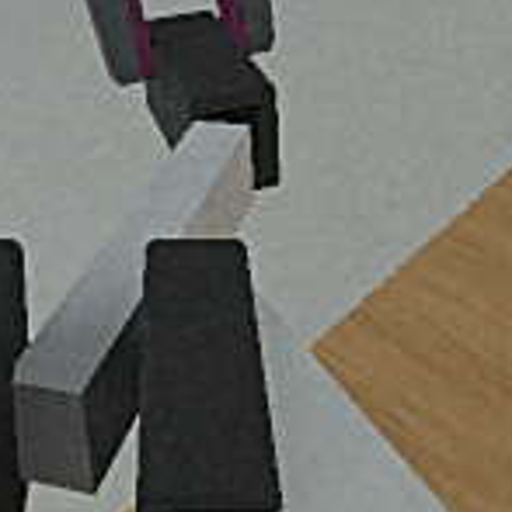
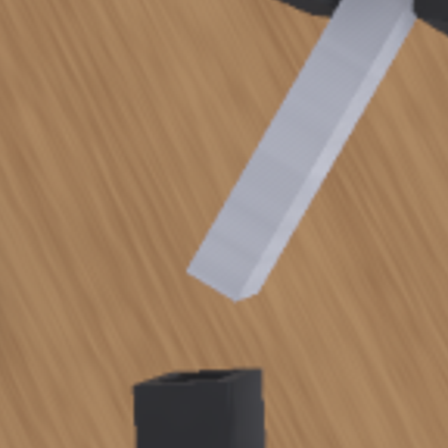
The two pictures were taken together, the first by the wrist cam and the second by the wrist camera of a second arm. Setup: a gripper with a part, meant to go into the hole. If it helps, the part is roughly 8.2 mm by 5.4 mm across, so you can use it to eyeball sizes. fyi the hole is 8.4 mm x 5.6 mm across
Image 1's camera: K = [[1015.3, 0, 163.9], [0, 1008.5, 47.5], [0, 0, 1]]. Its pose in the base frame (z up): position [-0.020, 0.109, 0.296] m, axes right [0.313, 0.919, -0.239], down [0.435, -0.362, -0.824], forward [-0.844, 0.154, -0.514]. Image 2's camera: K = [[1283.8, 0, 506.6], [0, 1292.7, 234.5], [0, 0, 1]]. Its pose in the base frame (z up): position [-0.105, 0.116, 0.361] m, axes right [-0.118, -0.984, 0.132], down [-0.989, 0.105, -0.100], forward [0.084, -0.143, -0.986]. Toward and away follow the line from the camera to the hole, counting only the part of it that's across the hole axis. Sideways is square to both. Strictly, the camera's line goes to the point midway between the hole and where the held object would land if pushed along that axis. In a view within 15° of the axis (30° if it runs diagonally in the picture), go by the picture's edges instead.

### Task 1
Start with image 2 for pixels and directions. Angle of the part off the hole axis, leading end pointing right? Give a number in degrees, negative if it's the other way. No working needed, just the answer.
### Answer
-32
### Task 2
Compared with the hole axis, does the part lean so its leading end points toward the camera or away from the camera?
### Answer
away
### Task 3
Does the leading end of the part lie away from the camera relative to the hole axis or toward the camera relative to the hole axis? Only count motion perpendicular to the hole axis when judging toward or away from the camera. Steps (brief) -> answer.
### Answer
Image 2: leading end at [222, 282], hole at [200, 376]
Image 1: leading end at [224, 161], hole at [235, 144]
Let g be the gap along the axis, d the offset away from image 2's camera, and s the offset to the right in image 2
s ≈ 2.6 mm
In image 2 it looks 8.7 mm out along the axis: 1.0 g + 0.09 d = 8.7
In image 1 it looks 0.8 mm out along the axis: 0.55 g + 0.82 d - 0.14 s = 0.8
Solving: g = 9.1 mm, d = -4.7 mm
Answer: toward
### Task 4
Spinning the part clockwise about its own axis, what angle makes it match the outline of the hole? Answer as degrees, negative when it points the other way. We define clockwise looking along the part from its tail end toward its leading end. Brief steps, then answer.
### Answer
Across its leading end, its midline runs from [198, 268] to [246, 297]
Matched to the hole, that would run from [199, 268] to [246, 297]
So it's rolled about 1° counterclockwise
Answer: 1
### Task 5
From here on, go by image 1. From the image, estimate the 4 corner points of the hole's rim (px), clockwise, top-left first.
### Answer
[208, 114], [259, 104], [262, 173], [212, 183]
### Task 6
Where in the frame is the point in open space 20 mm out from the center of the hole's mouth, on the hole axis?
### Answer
[303, 247]
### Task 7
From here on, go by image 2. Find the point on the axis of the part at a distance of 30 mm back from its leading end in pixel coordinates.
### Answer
[380, 9]
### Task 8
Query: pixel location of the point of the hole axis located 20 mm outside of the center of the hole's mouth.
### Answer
[189, 173]
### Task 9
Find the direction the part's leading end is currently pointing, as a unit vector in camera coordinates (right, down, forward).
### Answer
[-0.51, 0.86, 0.07]
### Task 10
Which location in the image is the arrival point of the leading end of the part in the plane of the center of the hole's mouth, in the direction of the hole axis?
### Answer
[227, 378]
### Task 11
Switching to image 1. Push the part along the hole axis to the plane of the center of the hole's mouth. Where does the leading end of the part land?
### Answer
[198, 119]
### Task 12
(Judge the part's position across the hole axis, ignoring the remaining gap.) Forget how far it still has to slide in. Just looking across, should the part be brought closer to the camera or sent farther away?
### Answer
farther away
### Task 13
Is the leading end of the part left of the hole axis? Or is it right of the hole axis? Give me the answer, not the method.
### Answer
left
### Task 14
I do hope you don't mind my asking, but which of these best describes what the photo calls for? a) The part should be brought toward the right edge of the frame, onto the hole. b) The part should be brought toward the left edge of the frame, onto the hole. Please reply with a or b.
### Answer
a
